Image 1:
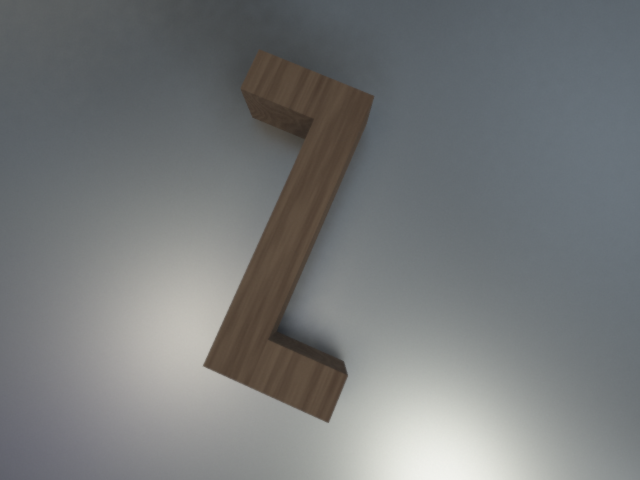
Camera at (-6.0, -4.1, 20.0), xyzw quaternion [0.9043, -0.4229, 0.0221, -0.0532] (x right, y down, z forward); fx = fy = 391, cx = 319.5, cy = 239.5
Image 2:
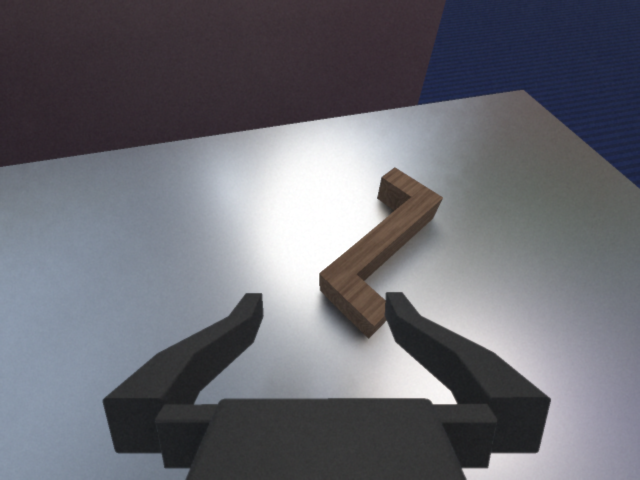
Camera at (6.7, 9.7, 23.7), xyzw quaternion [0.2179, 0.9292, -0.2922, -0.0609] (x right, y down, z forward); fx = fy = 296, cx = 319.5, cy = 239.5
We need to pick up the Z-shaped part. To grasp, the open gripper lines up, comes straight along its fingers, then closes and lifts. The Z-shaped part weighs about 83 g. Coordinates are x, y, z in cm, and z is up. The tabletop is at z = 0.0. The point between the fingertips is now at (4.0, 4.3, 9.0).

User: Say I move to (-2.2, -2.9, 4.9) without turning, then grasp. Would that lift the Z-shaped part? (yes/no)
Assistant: no
